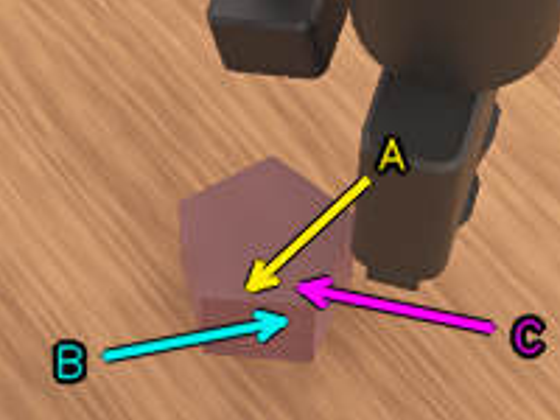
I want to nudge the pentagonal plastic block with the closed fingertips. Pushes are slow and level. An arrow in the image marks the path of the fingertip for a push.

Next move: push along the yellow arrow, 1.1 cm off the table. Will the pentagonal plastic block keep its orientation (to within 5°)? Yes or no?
Yes
